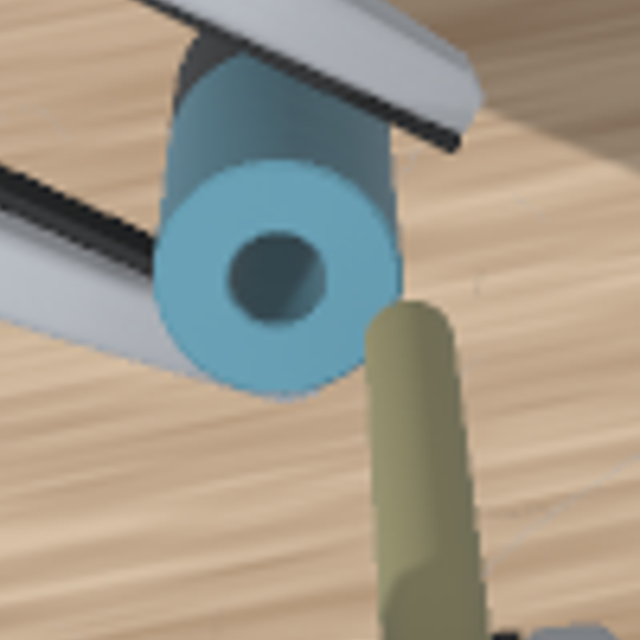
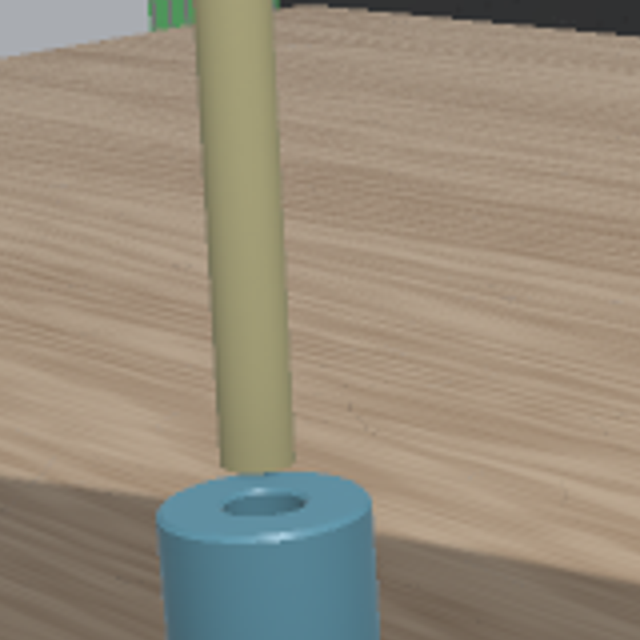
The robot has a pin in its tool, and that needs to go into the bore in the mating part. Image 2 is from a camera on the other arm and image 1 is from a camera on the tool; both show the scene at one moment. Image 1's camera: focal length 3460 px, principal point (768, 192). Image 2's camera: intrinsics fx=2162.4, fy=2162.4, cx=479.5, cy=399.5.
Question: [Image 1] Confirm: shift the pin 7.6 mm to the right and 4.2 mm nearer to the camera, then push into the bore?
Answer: Not yet. That move goes the wrong way. Shift the pin 7.6 mm to the left and 4.2 mm nearer to the camera. Then guide it straight in.
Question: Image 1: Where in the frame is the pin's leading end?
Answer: (409, 342)
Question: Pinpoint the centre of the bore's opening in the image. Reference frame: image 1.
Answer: (278, 280)
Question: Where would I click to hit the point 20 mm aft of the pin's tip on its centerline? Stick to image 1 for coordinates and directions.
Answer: (421, 473)
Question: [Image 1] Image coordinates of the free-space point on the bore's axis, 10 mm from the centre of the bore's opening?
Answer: (278, 337)
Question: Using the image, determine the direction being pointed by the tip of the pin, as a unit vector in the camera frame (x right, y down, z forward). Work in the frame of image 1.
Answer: [-0.13, -0.32, 0.94]
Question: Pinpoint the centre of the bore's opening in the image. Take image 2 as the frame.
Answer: (263, 502)
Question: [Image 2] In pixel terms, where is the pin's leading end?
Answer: (257, 462)
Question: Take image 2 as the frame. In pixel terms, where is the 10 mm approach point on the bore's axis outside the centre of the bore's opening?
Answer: (253, 360)
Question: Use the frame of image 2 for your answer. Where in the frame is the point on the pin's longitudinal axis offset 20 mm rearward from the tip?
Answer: (242, 187)
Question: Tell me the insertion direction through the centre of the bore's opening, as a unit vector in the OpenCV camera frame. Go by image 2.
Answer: [0.05, 0.96, 0.27]
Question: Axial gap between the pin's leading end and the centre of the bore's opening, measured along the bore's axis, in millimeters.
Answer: 0.2 mm
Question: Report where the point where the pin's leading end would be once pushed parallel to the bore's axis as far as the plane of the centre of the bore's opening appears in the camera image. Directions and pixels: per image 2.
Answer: (258, 465)
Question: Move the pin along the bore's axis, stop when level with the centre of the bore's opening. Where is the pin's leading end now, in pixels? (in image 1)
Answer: (409, 341)
